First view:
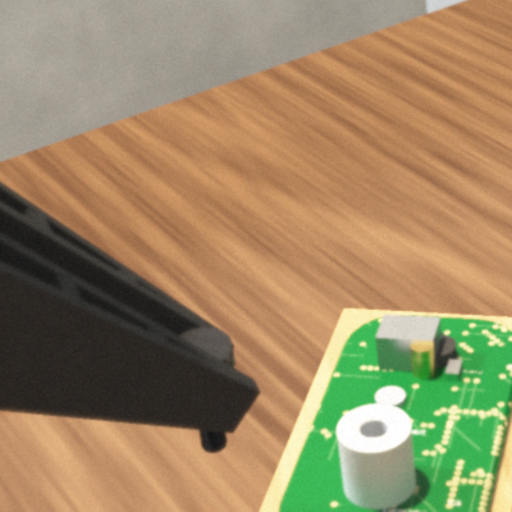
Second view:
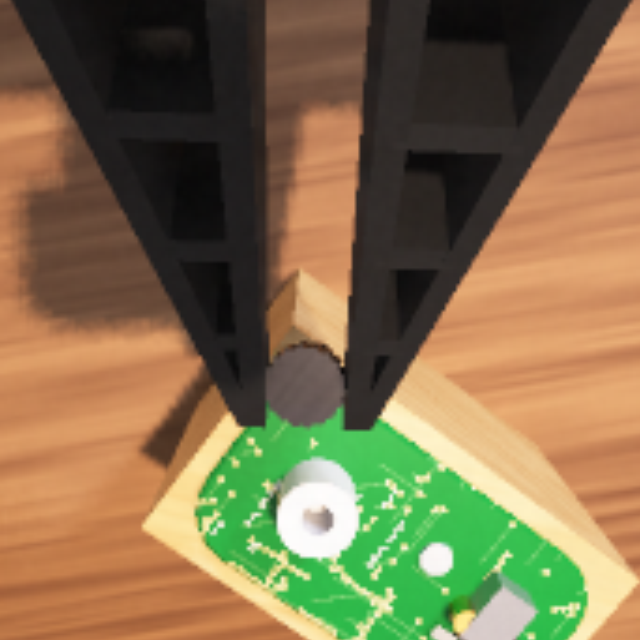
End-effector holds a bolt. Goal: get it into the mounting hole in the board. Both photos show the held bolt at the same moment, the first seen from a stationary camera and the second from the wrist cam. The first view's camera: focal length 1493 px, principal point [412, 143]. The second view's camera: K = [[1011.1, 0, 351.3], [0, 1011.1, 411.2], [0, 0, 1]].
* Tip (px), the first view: [214, 444]
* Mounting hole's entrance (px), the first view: [373, 427]
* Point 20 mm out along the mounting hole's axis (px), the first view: [362, 324]
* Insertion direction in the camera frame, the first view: [0.07, 0.88, 0.47]
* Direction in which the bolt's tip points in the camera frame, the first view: [0.04, 0.83, 0.55]
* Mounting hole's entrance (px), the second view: [317, 520]
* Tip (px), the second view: [319, 357]
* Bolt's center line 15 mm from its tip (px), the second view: [307, 380]
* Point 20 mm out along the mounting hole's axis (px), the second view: [318, 576]
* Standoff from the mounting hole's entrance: 7.2 mm
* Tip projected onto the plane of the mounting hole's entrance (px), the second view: [319, 346]
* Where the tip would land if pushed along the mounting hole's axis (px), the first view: [220, 481]

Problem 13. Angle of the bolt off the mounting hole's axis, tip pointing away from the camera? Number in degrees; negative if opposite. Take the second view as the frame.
1

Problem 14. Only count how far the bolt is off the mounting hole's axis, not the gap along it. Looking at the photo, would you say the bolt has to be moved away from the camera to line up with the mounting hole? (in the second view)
Yes

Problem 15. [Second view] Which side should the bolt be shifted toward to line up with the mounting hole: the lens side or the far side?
the far side

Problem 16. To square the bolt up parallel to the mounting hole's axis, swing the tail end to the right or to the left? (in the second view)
Right

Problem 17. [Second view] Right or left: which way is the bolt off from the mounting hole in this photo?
It's off to the right.
